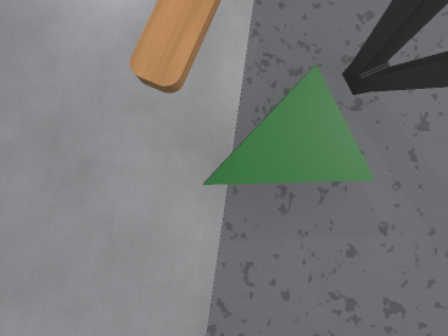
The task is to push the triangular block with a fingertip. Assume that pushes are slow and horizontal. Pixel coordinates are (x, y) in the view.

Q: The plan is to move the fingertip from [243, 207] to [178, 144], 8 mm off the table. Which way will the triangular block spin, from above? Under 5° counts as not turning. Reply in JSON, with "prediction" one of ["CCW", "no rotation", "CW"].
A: {"prediction": "CW"}
